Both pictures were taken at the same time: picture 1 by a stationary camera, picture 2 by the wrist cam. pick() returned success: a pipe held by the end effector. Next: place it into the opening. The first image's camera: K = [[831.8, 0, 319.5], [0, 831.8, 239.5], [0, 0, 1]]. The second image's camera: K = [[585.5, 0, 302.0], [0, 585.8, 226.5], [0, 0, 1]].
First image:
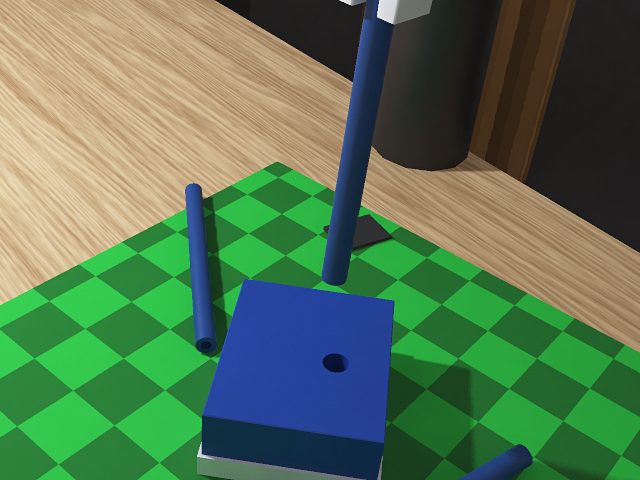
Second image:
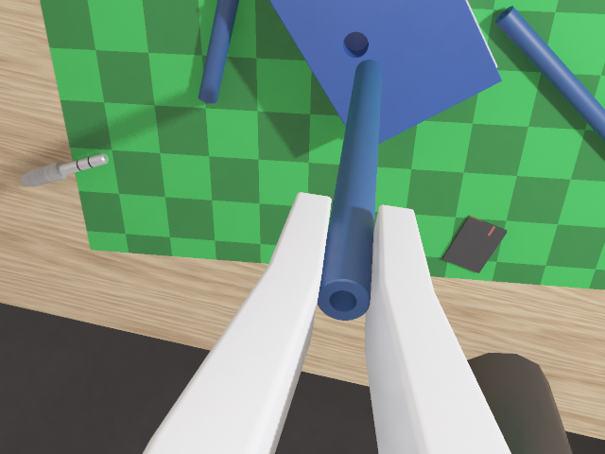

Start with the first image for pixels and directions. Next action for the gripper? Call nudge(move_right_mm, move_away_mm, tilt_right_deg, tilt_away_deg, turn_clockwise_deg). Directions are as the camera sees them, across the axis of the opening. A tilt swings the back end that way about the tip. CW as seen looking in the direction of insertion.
nudge(5.4, -2.7, -2, -1, 0)
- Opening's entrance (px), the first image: [335, 362]
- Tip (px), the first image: [333, 277]
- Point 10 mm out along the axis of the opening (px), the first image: [338, 345]
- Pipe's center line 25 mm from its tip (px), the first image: [343, 225]
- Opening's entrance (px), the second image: [355, 44]
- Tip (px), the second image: [368, 72]
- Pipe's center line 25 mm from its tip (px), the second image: [366, 96]
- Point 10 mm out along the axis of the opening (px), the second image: [355, 50]
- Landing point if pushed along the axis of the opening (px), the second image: [369, 43]
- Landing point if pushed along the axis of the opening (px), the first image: [323, 356]
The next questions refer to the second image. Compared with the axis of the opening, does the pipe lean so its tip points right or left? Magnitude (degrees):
1° right
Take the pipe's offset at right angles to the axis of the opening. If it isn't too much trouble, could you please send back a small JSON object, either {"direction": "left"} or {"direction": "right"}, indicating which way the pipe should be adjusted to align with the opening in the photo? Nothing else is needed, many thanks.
{"direction": "left"}
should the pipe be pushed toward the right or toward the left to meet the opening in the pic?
toward the left
